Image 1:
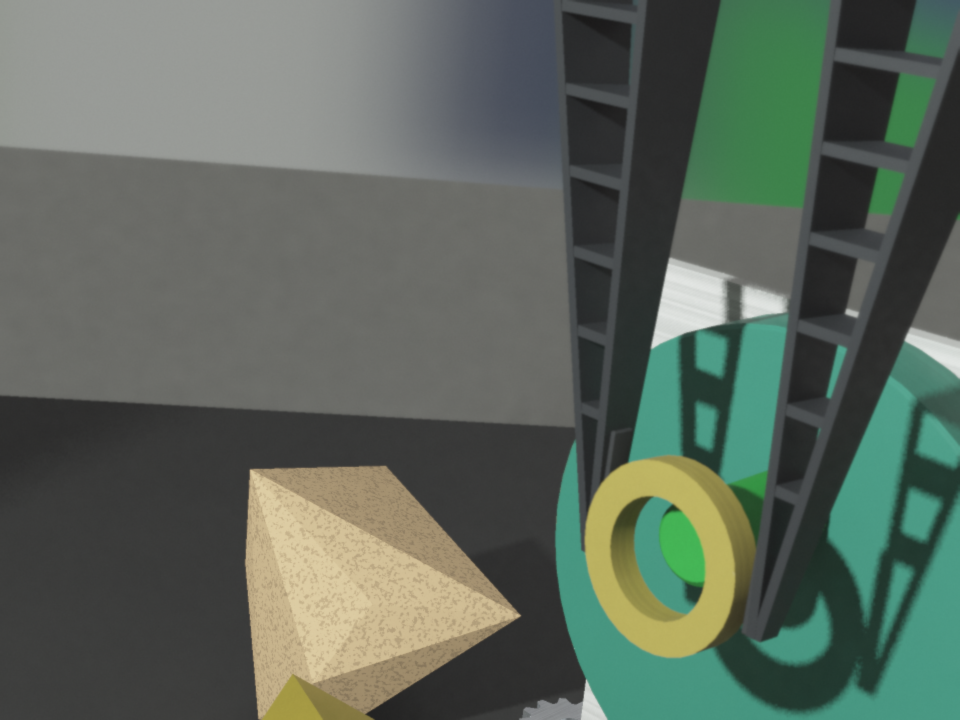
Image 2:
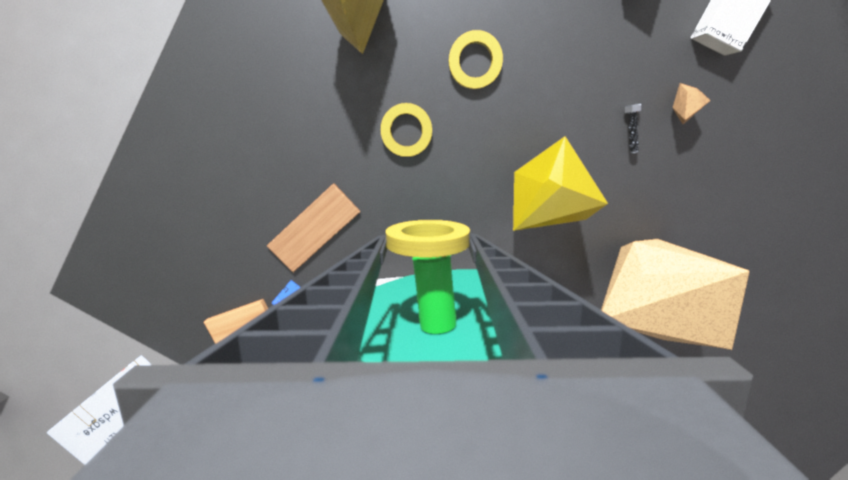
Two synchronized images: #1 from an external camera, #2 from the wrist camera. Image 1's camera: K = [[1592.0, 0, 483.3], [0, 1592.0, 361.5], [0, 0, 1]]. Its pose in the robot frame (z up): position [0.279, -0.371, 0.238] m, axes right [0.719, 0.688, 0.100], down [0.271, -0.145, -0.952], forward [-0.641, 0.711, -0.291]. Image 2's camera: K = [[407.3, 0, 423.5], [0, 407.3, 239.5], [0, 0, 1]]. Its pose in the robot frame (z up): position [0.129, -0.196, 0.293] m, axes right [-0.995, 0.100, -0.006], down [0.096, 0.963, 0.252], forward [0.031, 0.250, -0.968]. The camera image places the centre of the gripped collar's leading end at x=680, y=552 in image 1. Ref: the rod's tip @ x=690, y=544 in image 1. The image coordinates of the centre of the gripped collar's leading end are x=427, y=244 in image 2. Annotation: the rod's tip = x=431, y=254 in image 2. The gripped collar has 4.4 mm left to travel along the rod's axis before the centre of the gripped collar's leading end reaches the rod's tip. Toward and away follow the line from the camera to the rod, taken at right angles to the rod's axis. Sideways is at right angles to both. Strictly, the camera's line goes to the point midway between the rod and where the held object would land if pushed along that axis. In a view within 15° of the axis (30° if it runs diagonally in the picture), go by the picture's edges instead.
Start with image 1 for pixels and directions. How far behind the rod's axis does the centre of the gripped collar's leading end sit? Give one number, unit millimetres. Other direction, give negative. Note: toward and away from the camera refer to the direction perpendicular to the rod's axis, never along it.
-0.7

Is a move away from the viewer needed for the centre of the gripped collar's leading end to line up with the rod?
yes

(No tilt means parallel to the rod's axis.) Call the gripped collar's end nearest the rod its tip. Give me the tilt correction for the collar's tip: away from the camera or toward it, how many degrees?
Away from the camera, 3°

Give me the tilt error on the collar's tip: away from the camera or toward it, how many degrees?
Toward the camera, 3°
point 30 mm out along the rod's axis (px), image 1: x=583, y=585
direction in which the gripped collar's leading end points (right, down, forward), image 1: [0.74, -0.10, 0.66]
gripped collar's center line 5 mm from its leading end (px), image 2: x=427, y=233
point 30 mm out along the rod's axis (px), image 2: x=424, y=183
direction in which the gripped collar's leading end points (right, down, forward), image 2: [0.02, 0.96, 0.28]
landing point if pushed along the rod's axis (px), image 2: x=428, y=254
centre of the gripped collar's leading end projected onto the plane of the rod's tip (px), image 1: x=695, y=546
